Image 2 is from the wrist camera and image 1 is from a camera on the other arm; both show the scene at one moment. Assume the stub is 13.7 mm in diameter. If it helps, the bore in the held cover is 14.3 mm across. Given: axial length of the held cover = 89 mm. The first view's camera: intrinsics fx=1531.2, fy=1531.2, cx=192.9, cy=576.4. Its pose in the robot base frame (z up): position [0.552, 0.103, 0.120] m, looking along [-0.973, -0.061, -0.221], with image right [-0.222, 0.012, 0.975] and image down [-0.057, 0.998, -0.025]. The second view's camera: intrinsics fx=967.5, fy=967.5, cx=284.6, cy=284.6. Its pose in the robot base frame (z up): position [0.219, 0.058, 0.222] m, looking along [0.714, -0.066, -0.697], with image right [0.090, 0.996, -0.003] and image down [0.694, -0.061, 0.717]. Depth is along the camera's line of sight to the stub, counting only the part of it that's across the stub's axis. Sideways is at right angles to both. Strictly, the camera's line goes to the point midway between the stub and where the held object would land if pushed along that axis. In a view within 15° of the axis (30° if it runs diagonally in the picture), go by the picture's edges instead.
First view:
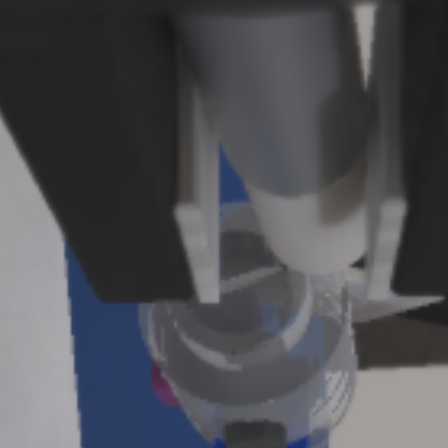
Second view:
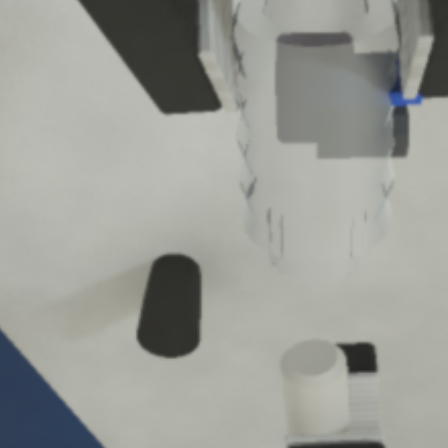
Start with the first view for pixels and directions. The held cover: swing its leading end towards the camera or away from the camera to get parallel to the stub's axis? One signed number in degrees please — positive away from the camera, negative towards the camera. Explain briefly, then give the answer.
Leading end at (234, 281)
50 mm back along its center line: (268, 376)
If it were straight, that would be at (276, 361)
The difference has a component of 11.1 px towards the camera
At about 5.93 px/mm, that's 11.1 / 5.93 = 1.9 mm
Its back end leans asin(1.9 / 50) = 2° that way, so its leading end points away from the camera
Answer: -2
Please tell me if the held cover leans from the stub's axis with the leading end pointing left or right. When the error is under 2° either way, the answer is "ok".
right
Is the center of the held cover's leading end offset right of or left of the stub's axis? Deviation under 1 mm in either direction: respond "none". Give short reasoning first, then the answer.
Leading end at (234, 281), stub at (321, 223)
Gap along the axis ≈ 17.2 mm
Pushed straight on, it lands at (215, 244)
Its miss has a component of 106.5 px left
Scale that way ≈ 8.32 px/mm
Offset = 106.5 / 8.32 = 12.8 mm
Answer: left
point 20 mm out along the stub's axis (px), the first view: (333, 268)
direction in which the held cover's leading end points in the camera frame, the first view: [-0.14, -0.12, -0.98]
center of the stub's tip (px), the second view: (312, 357)
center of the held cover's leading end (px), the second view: (316, 251)
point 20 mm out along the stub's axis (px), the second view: (306, 285)
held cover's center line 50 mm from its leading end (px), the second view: (316, 20)
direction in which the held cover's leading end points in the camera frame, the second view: [0.02, 0.76, 0.65]
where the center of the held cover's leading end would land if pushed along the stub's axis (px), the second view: (320, 312)
